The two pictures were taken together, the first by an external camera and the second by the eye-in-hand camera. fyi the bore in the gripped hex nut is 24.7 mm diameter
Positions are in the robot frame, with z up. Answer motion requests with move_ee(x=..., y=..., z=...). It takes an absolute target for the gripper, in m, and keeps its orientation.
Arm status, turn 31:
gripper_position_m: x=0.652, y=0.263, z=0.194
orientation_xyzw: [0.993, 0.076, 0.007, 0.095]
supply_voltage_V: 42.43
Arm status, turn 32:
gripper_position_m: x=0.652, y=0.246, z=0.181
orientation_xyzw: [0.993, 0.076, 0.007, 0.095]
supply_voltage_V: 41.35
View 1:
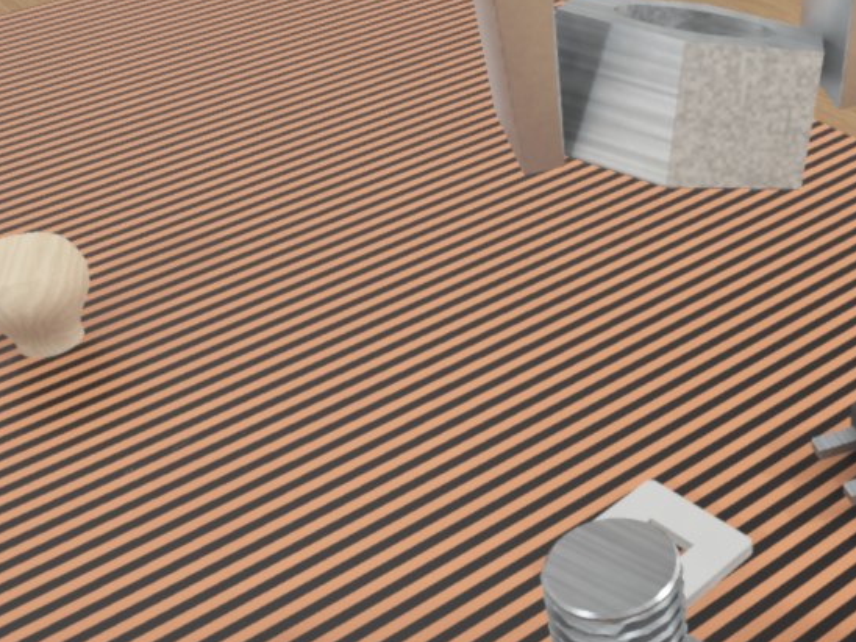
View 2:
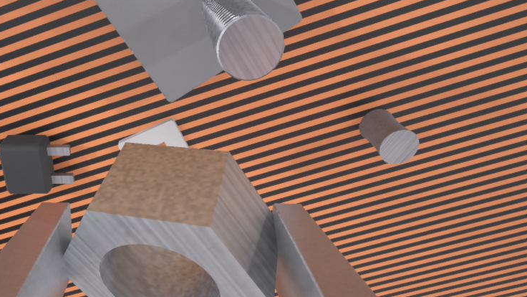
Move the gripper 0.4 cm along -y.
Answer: move_ee(x=0.652, y=0.242, z=0.181)
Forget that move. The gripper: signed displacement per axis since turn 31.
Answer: x=0.000, y=-0.017, z=-0.013
